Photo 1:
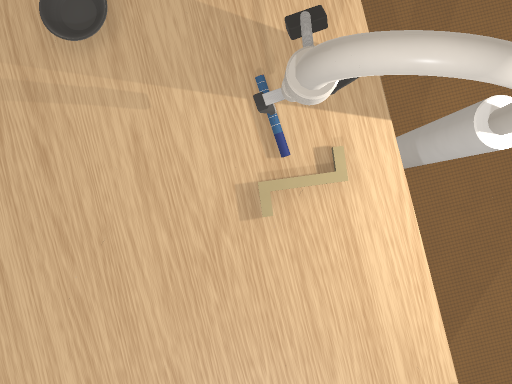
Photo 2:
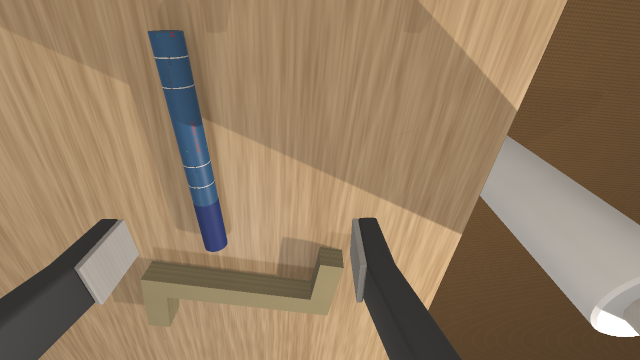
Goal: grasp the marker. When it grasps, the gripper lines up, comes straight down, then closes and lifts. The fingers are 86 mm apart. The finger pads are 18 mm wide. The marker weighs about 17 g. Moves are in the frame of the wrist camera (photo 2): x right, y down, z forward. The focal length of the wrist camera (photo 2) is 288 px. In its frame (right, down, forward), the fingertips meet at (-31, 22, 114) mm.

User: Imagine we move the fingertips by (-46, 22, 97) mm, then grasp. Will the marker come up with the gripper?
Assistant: Yes.

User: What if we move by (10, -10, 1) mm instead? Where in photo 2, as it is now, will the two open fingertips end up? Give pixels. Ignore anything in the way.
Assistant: (159, 211) and (376, 210)

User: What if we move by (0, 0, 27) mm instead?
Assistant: (168, 225) and (344, 225)
